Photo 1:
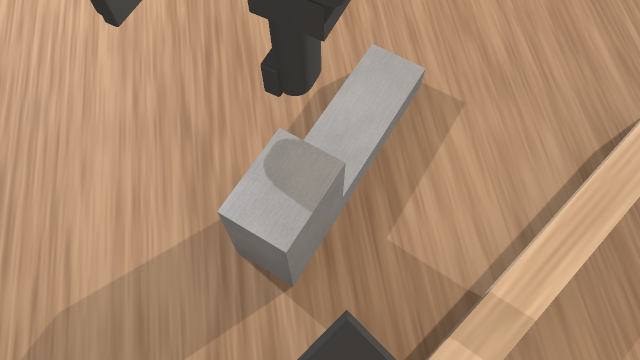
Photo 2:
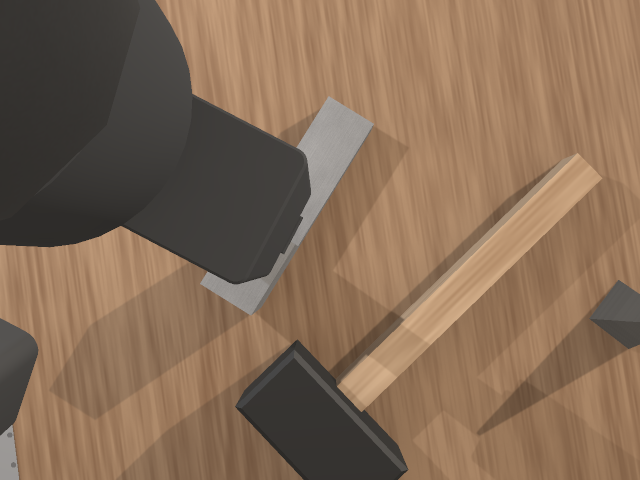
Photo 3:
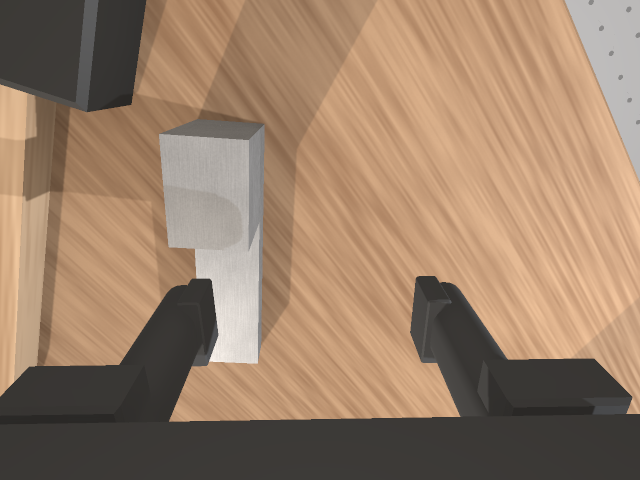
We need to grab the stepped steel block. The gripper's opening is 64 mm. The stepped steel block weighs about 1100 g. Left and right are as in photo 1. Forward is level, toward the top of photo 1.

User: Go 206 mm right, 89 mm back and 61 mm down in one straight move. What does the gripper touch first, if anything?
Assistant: Nothing
